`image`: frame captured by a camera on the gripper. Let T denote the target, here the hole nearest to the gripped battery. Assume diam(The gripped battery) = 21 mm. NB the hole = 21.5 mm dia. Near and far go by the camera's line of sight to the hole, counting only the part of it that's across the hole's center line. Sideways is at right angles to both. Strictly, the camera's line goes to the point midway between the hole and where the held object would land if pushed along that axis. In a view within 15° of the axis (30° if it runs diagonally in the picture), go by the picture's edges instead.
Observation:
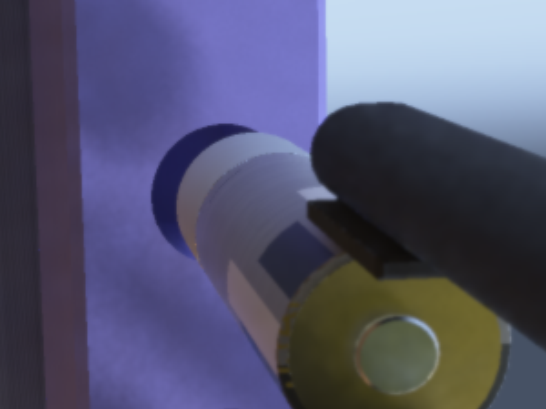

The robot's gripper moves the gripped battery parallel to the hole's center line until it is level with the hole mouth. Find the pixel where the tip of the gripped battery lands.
[232, 194]
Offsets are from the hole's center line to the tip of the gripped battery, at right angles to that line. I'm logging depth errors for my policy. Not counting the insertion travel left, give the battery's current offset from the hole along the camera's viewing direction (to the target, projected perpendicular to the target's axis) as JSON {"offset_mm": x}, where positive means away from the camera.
{"offset_mm": 1.2}
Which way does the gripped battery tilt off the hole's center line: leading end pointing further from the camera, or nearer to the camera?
further
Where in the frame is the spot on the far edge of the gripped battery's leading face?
[312, 242]
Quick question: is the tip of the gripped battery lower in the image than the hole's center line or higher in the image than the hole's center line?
higher
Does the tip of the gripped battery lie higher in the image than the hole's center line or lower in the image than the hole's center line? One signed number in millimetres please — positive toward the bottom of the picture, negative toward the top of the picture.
-0.8
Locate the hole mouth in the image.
[222, 194]
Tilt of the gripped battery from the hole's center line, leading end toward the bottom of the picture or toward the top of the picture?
up
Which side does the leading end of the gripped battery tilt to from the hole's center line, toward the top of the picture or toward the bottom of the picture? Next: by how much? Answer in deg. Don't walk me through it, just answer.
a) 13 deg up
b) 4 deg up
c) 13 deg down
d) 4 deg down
b
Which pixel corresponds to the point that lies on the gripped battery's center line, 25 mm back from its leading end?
[287, 243]
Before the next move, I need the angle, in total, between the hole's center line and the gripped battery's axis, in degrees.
5
